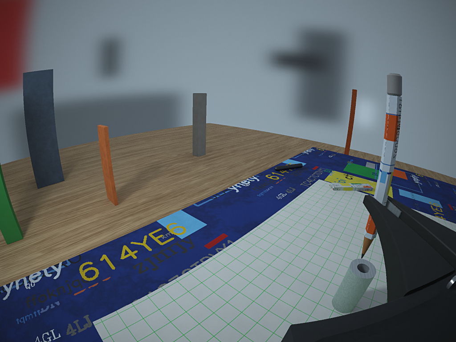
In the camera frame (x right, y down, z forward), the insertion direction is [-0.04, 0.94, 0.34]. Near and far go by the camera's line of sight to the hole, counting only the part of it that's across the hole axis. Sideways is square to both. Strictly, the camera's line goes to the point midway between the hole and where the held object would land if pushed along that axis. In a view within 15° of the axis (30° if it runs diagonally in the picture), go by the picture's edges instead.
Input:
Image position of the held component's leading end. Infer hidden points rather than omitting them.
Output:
(361, 258)
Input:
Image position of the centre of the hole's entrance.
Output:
(363, 268)
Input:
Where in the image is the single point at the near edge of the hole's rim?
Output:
(361, 272)
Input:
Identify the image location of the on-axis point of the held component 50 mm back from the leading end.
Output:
(383, 183)
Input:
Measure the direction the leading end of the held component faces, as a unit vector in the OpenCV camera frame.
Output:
[0.05, 0.94, 0.34]
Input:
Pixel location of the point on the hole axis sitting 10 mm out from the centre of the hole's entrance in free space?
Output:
(368, 256)
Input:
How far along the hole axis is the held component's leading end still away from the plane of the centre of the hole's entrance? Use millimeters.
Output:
11.5 mm
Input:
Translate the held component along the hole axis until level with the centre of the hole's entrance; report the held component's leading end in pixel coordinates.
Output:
(355, 271)
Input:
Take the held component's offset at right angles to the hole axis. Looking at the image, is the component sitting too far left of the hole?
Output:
Yes
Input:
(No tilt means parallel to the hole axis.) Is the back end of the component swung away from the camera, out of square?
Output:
No
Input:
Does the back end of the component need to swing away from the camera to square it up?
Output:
Yes
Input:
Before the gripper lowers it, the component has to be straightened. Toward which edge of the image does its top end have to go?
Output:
Right
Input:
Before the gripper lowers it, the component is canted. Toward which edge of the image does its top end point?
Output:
Left
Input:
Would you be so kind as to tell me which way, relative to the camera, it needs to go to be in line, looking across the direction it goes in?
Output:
Away from the camera
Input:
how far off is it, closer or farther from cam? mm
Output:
closer, 6.6 mm
